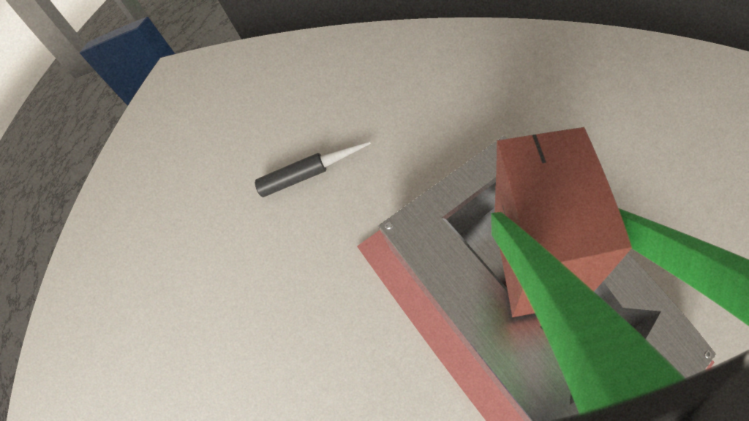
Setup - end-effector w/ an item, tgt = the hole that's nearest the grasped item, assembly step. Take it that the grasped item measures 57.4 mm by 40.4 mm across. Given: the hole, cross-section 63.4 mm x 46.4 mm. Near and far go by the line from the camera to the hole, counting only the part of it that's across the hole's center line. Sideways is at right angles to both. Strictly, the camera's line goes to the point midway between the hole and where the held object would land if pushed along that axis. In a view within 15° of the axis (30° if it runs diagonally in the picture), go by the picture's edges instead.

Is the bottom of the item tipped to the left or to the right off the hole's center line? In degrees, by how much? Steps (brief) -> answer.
Bottom at [537, 261]
50 mm back along its center line: [552, 221]
If it were straight, that would be at [553, 222]
The difference has a component of 1.2 px to the left
At about 2.17 px/mm, that's 1.2 / 2.17 = 0.6 mm
Its tail end leans asin(0.6 / 50) = 1° that way, so its bottom points to the right
=> 1° right
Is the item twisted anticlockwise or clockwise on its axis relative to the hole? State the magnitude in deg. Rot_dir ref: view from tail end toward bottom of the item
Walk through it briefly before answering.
Across its bottom, its midline runs from [503, 267] to [570, 255]
Matched to the hole, that would run from [511, 284] to [562, 240]
So it's rolled about 30° clockwise
=> 30° clockwise
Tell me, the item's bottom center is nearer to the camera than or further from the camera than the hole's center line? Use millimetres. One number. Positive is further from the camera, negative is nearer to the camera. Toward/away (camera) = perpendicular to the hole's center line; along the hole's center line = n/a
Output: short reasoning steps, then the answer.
Bottom at [537, 261], hole at [506, 231]
Gap along the axis ≈ 9.5 mm
Pushed straight in, it lands at [535, 267]
Its miss has a component of 27.7 px nearer to the camera
Scale that way ≈ 1.55 px/mm
Offset = 27.7 / 1.55 = 17.9 mm
=> -17.9
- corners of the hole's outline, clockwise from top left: [445, 217], [500, 177], [568, 244], [512, 293]
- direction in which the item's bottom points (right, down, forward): [0.24, 0.48, 0.84]
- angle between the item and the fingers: 44°
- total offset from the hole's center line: 28.8 mm
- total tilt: 1°
